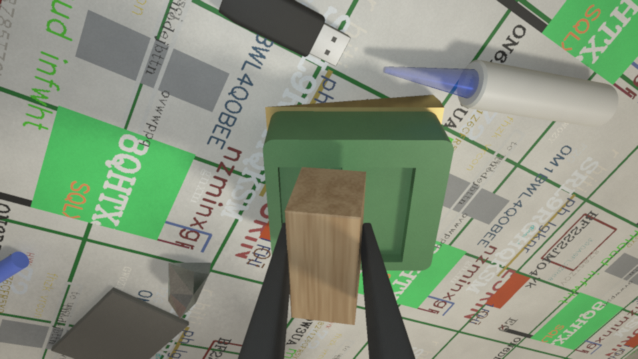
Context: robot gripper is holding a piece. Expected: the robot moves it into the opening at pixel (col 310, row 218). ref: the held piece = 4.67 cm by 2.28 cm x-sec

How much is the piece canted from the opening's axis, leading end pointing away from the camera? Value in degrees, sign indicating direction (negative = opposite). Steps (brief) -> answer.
If it were straight, the piece would be seen about 39° from end-on
It's seen about 37° from end-on
Its rear end leans 39 - 37 = 2° toward the camera, so its leading end points away from the camera
Final answer: 2

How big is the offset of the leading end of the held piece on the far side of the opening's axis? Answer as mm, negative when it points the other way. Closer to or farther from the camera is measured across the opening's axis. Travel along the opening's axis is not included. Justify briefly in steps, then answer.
Leading end at x=333, y=221, opening at x=310, y=218
Gap along the axis ≈ 8.4 mm
Pushed straight in, it lands at x=332, y=208
Its miss has a component of 9.7 px toward the camera
Scale that way ≈ 1.98 px/mm
Offset = 9.7 / 1.98 = 4.9 mm
Final answer: -4.9

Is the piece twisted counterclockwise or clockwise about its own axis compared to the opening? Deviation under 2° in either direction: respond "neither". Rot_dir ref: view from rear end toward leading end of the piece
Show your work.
Across its leading end, its midline runs from x=305, y=219 to x=361, y=224
Matched to the opening, that would run from x=305, y=219 to x=361, y=224
So it's rolled about 0°
Final answer: neither

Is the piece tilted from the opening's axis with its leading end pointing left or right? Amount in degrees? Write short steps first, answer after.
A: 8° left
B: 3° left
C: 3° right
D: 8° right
Leading end at x=333, y=221
20 mm back along its center line: x=325, y=257
If it were straight, that would be at x=334, y=258
The difference has a component of 8.5 px left
At about 2.94 px/mm, that's 8.5 / 2.94 = 2.9 mm
Its rear end leans asin(2.9 / 20) = 8° that way, so its leading end points right
Final answer: D

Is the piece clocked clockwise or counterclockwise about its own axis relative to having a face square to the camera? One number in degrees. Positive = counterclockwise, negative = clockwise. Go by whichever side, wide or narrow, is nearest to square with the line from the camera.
9

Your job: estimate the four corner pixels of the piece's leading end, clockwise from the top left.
x=303, y=167, x=364, y=172, x=359, y=269, x=306, y=264

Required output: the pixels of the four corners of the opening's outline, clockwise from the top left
x=277, y=167, x=342, y=167, x=339, y=261, x=283, y=261

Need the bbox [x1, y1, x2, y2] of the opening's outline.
[277, 167, 342, 261]

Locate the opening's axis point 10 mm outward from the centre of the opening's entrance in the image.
x=310, y=234

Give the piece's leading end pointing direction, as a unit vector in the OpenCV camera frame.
[0.16, -0.51, 0.85]

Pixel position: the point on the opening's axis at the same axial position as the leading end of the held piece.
x=310, y=231
